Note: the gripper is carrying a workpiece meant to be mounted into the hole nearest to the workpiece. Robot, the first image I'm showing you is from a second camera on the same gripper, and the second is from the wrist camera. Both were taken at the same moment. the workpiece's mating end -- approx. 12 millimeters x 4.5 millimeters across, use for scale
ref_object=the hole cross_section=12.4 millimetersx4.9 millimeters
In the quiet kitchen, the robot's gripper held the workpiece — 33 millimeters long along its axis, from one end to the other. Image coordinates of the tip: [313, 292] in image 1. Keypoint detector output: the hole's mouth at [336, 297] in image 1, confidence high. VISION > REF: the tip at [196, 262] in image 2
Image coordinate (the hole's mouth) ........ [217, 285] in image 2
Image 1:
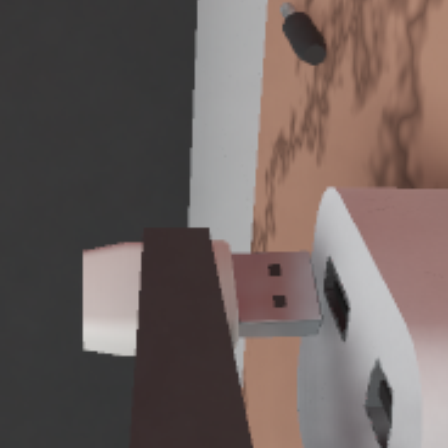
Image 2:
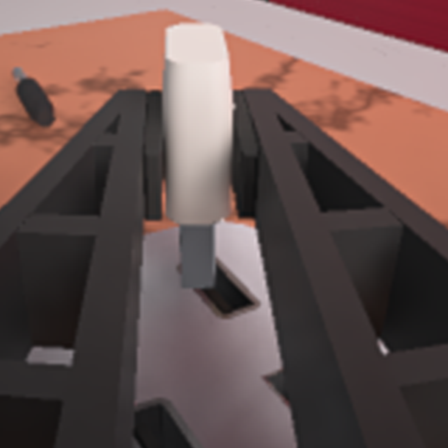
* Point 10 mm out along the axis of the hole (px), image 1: [266, 297]
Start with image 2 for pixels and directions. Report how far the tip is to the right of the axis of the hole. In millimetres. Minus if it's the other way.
-3.0
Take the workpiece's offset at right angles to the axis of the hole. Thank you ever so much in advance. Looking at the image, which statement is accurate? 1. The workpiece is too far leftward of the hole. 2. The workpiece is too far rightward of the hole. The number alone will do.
1
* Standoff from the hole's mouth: 2.3 mm
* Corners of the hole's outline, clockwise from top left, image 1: [329, 260], [348, 307], [344, 337], [325, 288]
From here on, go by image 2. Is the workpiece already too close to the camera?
No
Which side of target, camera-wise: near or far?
Far.
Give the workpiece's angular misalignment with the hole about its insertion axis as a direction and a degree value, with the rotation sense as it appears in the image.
clockwise 25 deg
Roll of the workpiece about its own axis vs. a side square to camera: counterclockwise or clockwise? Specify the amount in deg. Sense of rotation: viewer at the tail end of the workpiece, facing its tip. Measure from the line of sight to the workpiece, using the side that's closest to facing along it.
2 degrees counterclockwise
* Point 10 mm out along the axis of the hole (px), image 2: [219, 227]
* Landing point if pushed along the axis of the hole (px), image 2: [195, 275]
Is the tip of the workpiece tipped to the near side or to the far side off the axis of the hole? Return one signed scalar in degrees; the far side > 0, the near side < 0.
+2
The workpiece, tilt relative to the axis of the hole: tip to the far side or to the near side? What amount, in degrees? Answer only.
2 degrees to the far side
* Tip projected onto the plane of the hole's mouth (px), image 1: [329, 292]
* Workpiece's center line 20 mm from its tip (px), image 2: [196, 139]
